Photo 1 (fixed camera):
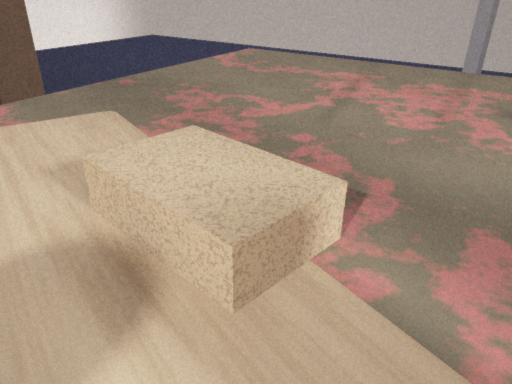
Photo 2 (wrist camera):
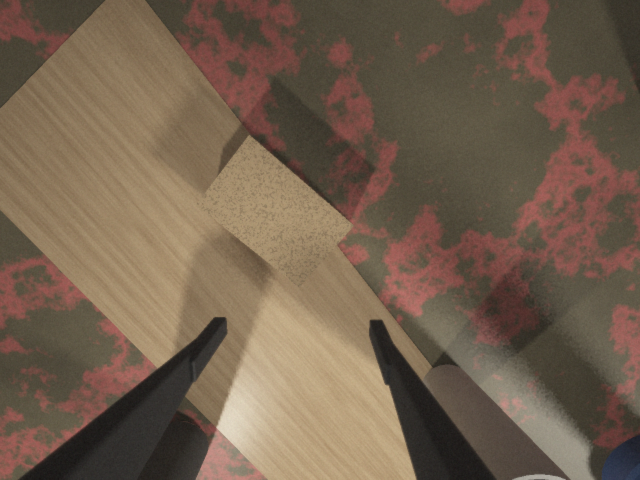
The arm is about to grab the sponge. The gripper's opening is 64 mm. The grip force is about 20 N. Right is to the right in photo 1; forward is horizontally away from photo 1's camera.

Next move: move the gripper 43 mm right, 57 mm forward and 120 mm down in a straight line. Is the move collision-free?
No.
